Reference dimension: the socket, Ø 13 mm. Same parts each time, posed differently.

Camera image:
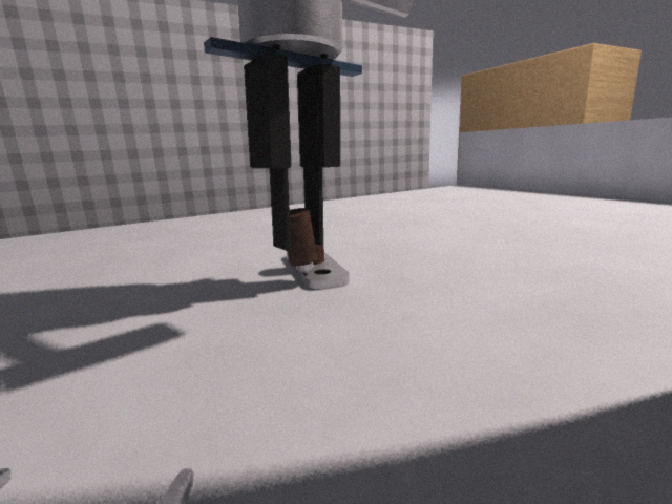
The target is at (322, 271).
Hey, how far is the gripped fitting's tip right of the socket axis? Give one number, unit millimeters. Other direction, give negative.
-12.8
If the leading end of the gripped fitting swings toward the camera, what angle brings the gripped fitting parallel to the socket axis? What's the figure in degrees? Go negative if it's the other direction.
7
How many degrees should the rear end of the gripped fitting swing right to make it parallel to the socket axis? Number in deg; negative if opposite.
6
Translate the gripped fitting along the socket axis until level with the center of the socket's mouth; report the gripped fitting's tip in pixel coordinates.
(305, 273)
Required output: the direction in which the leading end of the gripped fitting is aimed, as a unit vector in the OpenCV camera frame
[0.15, 0.91, 0.39]

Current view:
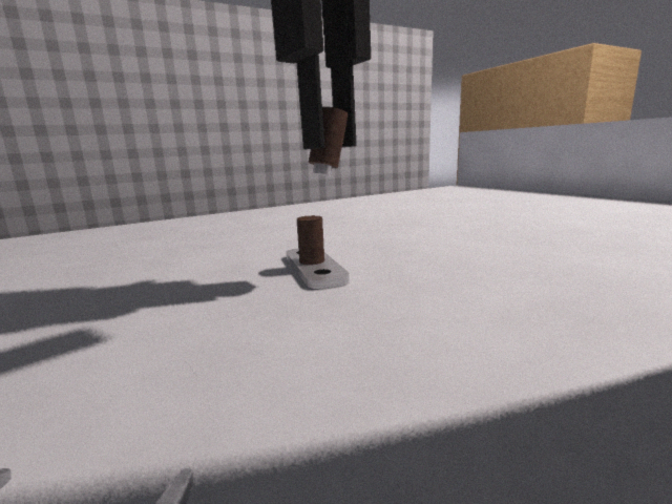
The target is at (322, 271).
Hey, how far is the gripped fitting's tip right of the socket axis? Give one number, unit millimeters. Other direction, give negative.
2.8
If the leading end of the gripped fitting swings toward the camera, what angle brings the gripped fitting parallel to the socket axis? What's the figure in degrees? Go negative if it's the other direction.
-10
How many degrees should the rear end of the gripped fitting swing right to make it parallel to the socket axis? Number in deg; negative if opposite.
-13
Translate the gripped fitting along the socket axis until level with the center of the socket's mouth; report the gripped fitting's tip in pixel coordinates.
(326, 273)
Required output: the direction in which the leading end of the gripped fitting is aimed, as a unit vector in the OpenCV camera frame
[-0.18, 0.98, 0.10]

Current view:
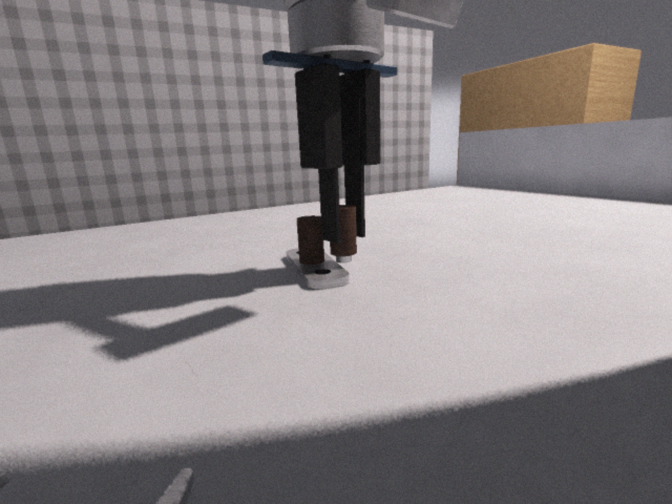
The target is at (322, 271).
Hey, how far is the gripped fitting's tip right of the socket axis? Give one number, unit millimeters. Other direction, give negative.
16.6
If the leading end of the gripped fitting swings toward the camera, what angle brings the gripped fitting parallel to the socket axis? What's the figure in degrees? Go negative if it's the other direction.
0
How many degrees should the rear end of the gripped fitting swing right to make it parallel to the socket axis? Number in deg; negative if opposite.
0
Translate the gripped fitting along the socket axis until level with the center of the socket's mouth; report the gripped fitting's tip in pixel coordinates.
(343, 264)
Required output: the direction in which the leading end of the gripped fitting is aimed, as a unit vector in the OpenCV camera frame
[0.05, 0.96, 0.27]

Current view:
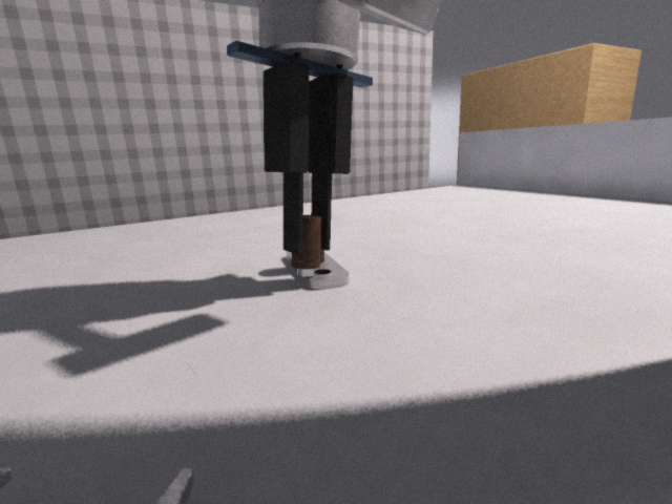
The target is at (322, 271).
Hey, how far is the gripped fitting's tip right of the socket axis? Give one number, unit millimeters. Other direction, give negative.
-12.5
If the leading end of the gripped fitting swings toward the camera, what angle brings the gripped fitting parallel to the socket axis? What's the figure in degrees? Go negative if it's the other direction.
-3
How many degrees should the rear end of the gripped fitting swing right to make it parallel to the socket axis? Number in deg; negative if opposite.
-4
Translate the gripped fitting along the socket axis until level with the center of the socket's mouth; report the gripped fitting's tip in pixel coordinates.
(305, 275)
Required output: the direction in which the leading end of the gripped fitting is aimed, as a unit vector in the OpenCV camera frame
[-0.03, 0.98, 0.21]

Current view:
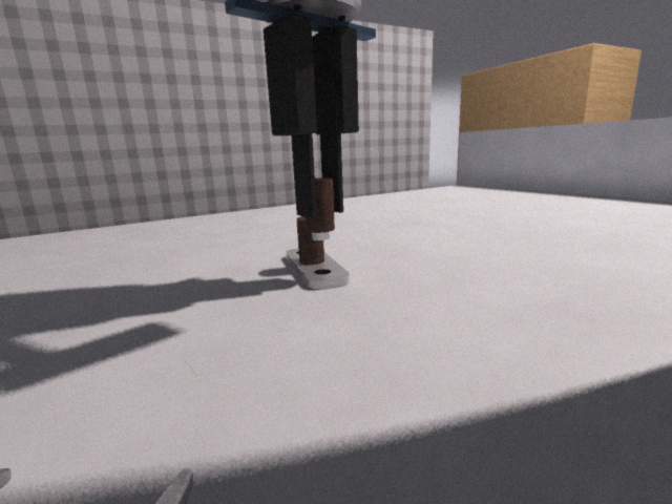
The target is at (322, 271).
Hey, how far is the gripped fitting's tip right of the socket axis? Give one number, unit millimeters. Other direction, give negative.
0.1
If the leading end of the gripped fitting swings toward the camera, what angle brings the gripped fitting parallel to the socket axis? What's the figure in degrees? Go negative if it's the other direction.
0
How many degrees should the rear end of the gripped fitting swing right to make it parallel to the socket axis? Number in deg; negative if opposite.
0
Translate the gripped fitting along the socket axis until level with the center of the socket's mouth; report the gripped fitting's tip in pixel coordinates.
(322, 271)
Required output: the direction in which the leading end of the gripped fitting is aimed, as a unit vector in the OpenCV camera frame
[0.05, 0.96, 0.27]

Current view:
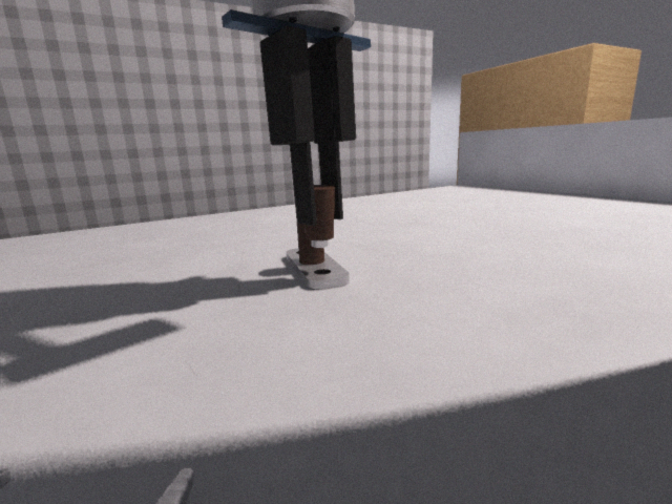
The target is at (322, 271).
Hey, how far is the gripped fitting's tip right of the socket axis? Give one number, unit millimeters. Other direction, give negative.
-1.1
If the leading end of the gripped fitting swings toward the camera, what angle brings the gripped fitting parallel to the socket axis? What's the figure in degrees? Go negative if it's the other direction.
4
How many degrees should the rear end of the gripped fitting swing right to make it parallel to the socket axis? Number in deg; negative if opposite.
-3
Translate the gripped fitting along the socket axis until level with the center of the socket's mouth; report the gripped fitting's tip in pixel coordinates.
(321, 271)
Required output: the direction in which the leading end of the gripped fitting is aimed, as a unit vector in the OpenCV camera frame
[0.00, 0.94, 0.33]
